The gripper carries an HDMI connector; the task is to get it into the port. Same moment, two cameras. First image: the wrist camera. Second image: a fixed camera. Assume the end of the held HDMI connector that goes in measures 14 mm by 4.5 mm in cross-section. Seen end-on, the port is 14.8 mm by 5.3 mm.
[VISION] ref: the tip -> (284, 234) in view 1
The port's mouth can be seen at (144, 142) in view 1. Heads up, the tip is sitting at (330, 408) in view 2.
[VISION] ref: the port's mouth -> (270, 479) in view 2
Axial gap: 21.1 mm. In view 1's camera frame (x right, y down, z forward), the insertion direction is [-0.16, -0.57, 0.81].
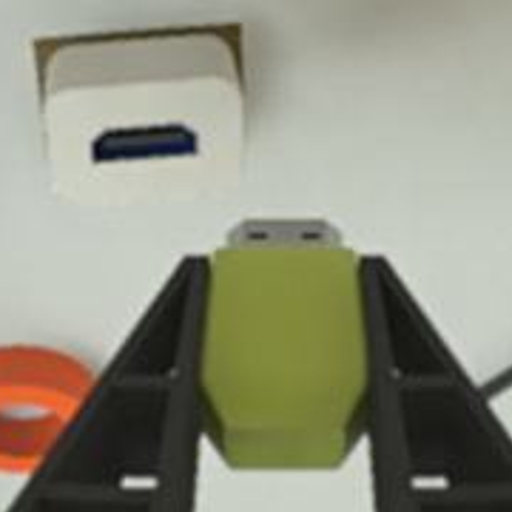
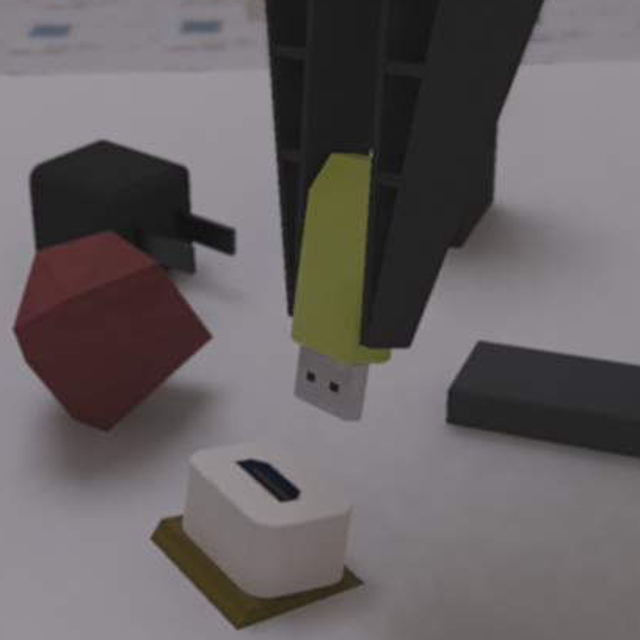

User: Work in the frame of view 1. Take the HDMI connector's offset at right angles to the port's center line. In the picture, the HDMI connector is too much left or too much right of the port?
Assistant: Too much right

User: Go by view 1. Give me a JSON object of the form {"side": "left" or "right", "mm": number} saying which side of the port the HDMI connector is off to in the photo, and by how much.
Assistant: {"side": "right", "mm": 15.7}

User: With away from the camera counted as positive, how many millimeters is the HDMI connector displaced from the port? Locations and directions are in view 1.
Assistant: 3.6 mm

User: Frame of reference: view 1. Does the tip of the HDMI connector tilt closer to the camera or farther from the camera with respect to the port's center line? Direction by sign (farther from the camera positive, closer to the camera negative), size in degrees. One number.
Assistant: 8

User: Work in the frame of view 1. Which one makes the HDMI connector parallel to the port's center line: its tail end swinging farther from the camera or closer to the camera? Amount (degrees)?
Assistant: Farther, 8°

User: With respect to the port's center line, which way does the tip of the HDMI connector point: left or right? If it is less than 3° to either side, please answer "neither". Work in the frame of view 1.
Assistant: Right

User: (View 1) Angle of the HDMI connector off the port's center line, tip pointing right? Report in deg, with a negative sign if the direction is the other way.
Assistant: 9

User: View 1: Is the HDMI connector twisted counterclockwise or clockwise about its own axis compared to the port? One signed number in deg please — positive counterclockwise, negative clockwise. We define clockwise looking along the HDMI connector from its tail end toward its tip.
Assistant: 0

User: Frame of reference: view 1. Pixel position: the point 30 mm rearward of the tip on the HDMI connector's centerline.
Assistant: (284, 391)

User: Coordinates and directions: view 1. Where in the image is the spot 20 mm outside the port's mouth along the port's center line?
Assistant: (151, 229)

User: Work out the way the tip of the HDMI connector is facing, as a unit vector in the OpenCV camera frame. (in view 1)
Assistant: [0.00, -0.48, 0.88]

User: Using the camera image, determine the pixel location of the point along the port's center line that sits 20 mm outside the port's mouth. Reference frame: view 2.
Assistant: (284, 371)

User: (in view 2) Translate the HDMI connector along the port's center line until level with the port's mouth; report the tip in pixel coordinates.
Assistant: (313, 527)

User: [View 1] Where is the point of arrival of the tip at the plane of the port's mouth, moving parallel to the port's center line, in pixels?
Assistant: (259, 144)
